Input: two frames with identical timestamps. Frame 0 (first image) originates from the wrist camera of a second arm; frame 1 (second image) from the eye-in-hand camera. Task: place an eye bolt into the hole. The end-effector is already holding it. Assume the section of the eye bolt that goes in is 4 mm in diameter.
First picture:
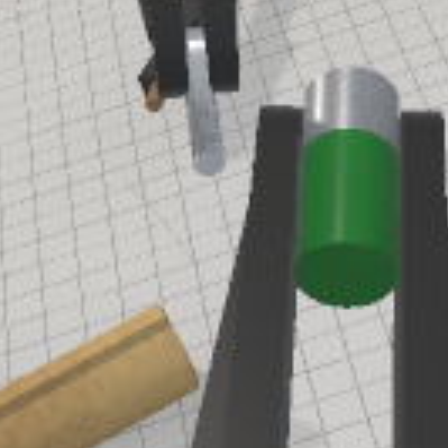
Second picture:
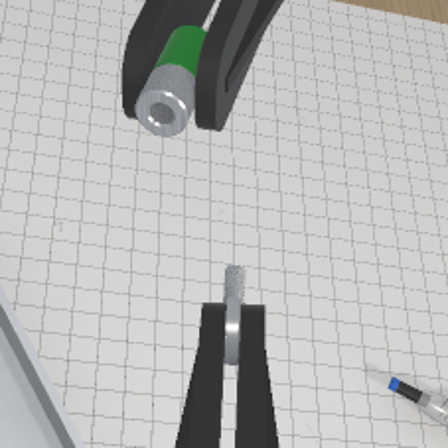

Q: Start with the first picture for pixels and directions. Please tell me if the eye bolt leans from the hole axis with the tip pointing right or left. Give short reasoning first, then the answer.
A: Tip at (209, 165)
20 mm back along its center line: (194, 52)
If it were straight, that would be at (222, 52)
The difference has a component of 27.8 px left
At about 7.69 px/mm, that's 27.8 / 7.69 = 3.6 mm
Its rear end leans asin(3.6 / 20) = 10° that way, so its tip points right
So: right

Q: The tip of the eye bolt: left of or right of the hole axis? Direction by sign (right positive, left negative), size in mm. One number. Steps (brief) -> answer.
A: Tip at (209, 165), hole at (351, 98)
Gap along the axis ≈ 12.0 mm
Pushed straight in, it lands at (201, 241)
Its miss has a component of 139.0 px left
Scale that way ≈ 8.99 px/mm
Offset = 139.0 / 8.99 = 15.5 mm
So: -15.5

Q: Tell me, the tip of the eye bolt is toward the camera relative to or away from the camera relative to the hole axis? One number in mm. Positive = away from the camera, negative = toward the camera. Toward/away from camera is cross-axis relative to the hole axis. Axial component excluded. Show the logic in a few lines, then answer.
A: The first picture: tip at (209, 165), hole at (351, 98)
The second picture: tip at (235, 270), hole at (160, 115)
Let g be the gap along the axis, d the offset away from the first picture's camera, and s the offset to the right in the first picture
s ≈ -15.5 mm
In the first picture it looks -8.8 mm out along the axis: 0.7 g - 0.71 d - 0.05 s = -8.8
In the second picture it looks 19.8 mm out along the axis: 0.61 g + 0.71 d + 0.35 s = 19.8
Solving: g = 11.9 mm, d = 25.3 mm
So: 25.3
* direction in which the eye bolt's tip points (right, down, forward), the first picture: [0.15, 0.74, -0.66]
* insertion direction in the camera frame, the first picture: [-0.03, 0.74, -0.68]
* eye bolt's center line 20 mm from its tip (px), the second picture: (231, 348)
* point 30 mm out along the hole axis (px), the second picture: (111, 219)
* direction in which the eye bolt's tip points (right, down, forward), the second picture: [0.04, -0.72, 0.70]
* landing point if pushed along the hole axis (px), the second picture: (248, 229)

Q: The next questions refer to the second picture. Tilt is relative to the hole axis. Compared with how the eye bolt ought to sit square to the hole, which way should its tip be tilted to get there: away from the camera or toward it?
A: Toward it

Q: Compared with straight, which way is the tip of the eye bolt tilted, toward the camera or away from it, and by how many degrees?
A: Away from the camera, 4°
